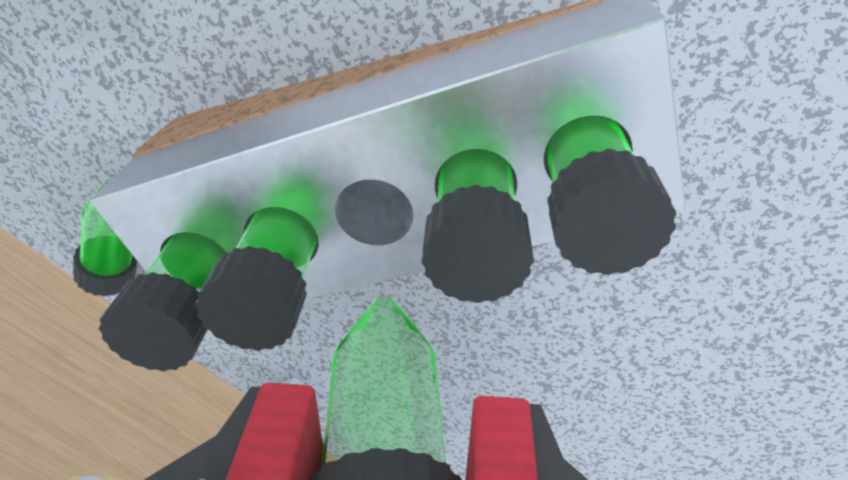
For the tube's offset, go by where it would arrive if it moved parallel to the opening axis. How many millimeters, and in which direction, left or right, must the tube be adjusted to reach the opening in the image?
6 mm, left
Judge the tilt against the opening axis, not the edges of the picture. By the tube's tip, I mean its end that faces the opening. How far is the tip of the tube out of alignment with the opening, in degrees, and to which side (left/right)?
6 degrees, left
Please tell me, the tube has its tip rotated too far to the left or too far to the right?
Too far to the left.
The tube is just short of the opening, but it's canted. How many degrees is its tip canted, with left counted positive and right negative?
+6°
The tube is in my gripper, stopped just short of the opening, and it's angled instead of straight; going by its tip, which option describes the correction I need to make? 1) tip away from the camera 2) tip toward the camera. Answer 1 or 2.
2
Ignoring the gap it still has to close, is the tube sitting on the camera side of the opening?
Yes
